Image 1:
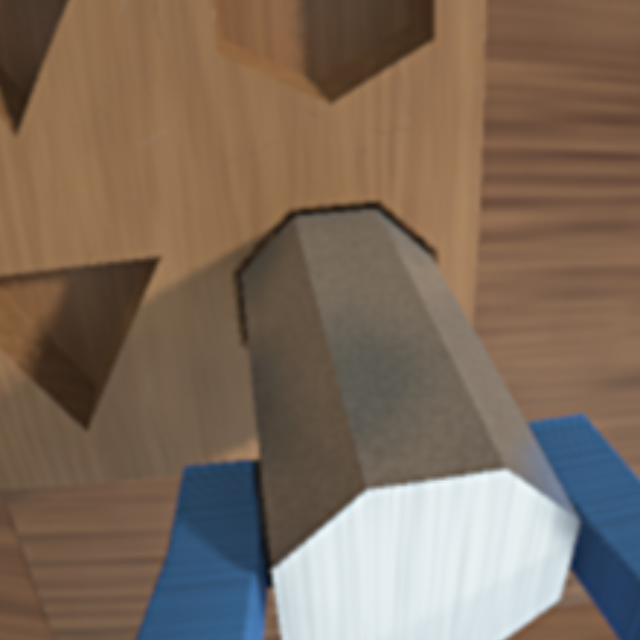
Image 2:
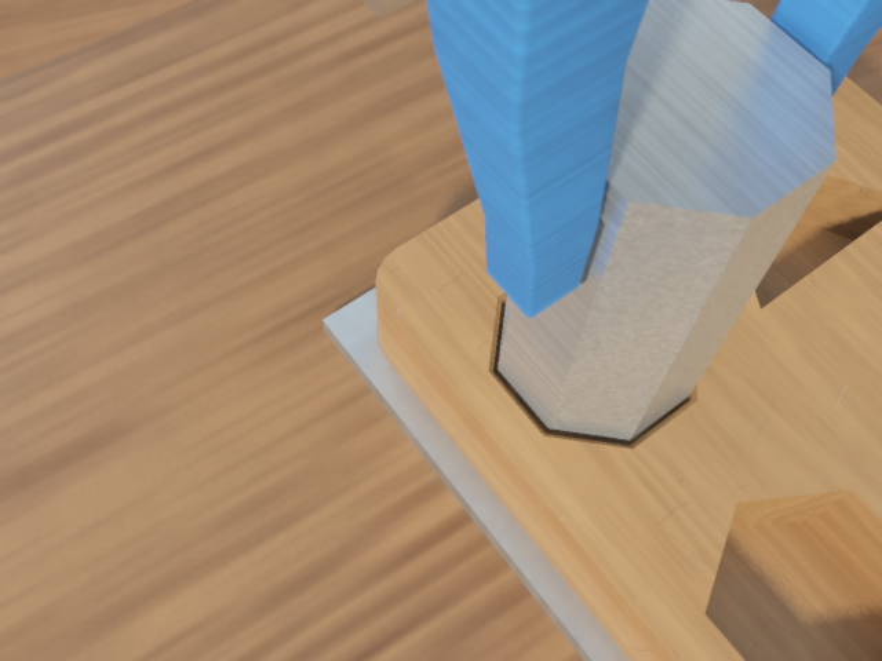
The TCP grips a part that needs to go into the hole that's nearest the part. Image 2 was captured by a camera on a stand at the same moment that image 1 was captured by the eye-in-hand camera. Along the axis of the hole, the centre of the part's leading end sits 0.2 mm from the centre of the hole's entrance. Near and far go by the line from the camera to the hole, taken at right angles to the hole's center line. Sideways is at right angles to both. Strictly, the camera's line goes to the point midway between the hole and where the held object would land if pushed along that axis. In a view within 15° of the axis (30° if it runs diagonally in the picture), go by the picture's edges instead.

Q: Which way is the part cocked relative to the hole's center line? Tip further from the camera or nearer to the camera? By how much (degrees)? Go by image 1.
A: 0.0 degrees
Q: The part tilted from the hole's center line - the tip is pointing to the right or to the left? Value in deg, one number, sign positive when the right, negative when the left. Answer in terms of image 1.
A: 0.0
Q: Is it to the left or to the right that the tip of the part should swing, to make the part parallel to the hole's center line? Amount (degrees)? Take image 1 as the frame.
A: 0.0 degrees
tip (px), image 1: [338, 298]
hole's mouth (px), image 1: [338, 298]
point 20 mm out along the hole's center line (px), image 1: [355, 352]
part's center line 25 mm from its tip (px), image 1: [360, 368]
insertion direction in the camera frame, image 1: [-0.13, -0.51, 0.85]
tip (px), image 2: [595, 347]
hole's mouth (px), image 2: [595, 347]
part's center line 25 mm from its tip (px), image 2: [620, 283]
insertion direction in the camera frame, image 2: [-0.04, 0.47, 0.88]
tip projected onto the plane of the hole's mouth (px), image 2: [595, 347]
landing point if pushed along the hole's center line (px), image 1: [338, 298]
